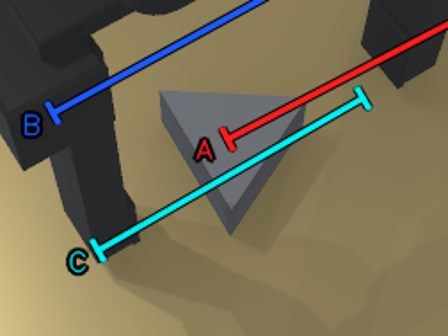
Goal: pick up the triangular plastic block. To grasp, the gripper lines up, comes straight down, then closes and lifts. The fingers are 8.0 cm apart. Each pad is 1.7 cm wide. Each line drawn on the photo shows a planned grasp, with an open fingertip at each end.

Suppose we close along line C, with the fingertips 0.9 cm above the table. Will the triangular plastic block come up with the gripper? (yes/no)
yes
